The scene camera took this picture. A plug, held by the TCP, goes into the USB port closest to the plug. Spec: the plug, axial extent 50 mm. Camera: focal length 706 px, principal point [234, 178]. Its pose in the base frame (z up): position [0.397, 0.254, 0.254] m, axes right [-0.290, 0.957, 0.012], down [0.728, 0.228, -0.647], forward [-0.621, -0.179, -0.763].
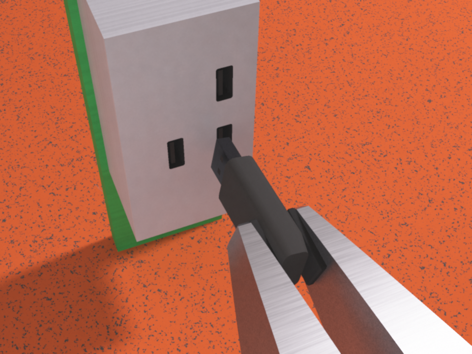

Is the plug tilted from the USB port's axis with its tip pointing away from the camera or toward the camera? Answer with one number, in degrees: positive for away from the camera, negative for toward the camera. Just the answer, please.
2
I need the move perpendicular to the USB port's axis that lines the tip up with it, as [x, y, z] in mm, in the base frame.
[-2.0, 2.4, 0.5]
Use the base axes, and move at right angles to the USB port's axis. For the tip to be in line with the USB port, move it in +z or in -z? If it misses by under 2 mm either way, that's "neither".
neither
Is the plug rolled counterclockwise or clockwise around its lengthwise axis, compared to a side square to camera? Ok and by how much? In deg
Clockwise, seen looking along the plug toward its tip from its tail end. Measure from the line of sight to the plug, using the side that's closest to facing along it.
clockwise, 32°
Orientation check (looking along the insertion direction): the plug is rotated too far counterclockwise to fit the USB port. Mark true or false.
False
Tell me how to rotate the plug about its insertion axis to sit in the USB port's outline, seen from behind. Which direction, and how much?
Counterclockwise, 11 degrees
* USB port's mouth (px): [224, 139]
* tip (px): [219, 152]
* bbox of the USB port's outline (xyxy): [216, 123, 232, 155]
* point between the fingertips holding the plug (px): [266, 222]
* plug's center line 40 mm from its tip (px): [275, 244]
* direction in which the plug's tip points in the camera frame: [-0.40, -0.67, 0.63]
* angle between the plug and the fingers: 15°
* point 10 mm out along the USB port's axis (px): [236, 161]
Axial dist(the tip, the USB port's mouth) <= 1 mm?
no
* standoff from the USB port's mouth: 3.9 mm
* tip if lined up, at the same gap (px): [229, 148]
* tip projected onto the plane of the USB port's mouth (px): [215, 143]
